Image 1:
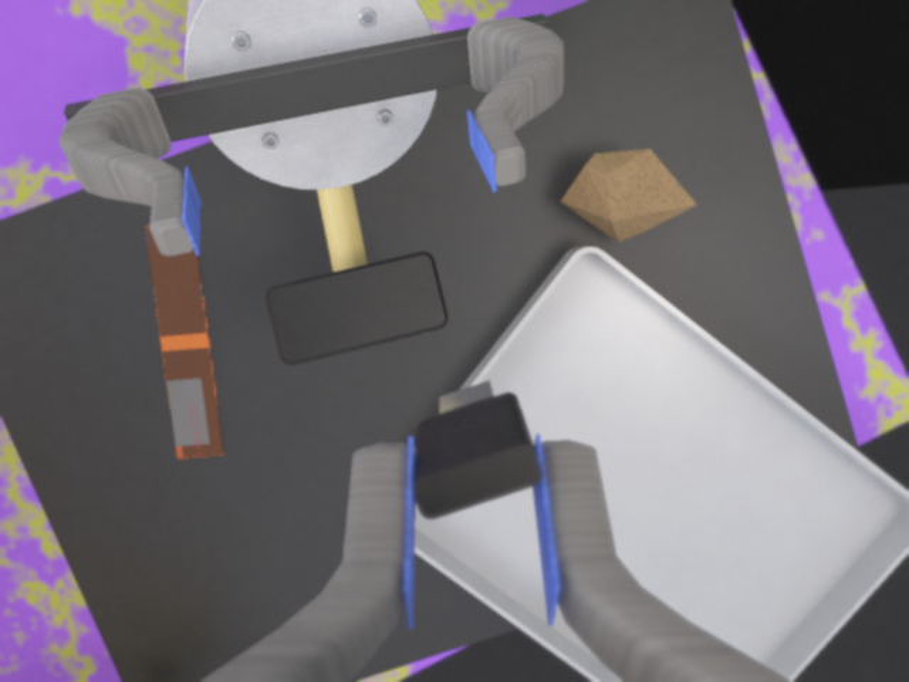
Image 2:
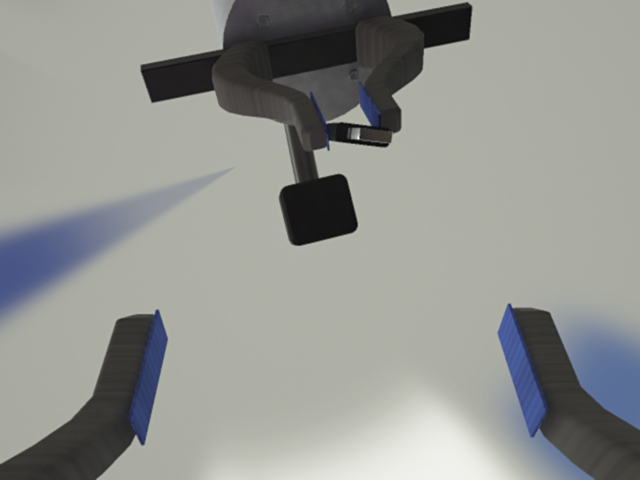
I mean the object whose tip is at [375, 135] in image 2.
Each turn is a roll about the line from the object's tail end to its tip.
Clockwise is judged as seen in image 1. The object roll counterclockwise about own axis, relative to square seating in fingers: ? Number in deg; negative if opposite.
+18
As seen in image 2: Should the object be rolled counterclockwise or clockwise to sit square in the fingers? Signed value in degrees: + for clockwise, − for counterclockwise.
-18
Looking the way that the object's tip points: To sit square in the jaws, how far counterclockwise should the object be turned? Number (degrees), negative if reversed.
-18
